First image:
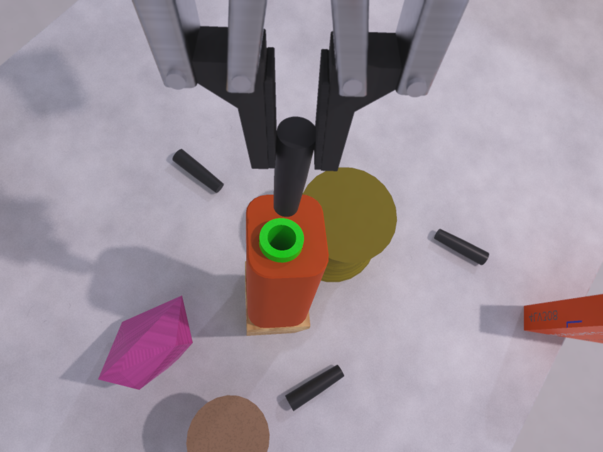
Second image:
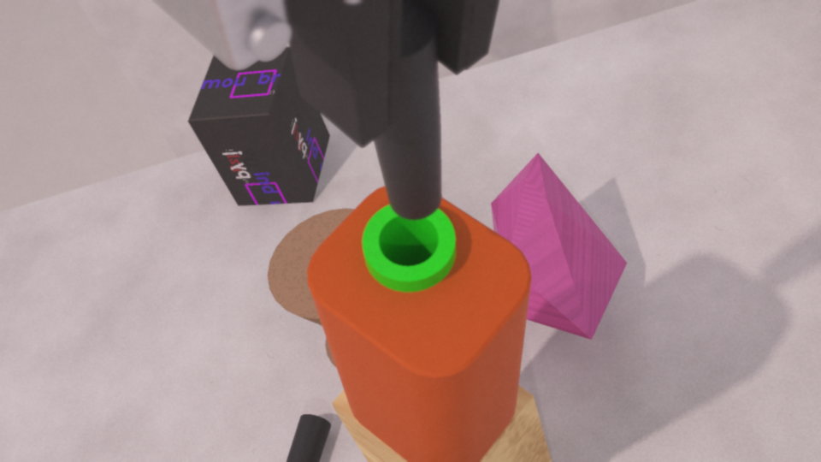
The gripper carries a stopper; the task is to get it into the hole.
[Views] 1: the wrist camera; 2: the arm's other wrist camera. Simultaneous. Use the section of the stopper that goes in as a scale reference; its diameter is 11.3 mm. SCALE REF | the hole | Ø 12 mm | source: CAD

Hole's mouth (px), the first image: (281, 237)
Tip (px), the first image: (285, 205)
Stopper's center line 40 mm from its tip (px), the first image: (296, 139)
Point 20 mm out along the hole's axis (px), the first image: (285, 213)
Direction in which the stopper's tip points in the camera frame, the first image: [-0.11, 0.46, 0.88]
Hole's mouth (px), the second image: (408, 239)
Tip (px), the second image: (415, 197)
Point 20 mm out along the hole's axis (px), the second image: (402, 184)
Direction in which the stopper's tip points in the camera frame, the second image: [0.08, 0.52, 0.85]
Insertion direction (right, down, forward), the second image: [0.06, 0.51, 0.86]
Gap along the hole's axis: 19.6 mm
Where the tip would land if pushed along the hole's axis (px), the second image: (420, 250)
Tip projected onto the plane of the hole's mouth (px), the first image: (282, 230)

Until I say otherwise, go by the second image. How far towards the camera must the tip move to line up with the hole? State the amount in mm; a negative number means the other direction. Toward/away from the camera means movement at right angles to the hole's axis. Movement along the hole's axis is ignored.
-2.7

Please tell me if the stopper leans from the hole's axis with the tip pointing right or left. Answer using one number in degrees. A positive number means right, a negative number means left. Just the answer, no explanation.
+1

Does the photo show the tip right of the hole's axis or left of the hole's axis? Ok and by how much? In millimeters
Right, 2.1 mm

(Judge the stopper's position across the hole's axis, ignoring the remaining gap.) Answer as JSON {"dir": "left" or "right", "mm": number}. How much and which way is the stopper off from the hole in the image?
{"dir": "right", "mm": 2.1}

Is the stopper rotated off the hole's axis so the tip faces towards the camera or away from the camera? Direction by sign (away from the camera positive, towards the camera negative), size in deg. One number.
-1

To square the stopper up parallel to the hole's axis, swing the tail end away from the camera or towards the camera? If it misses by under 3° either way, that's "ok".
ok
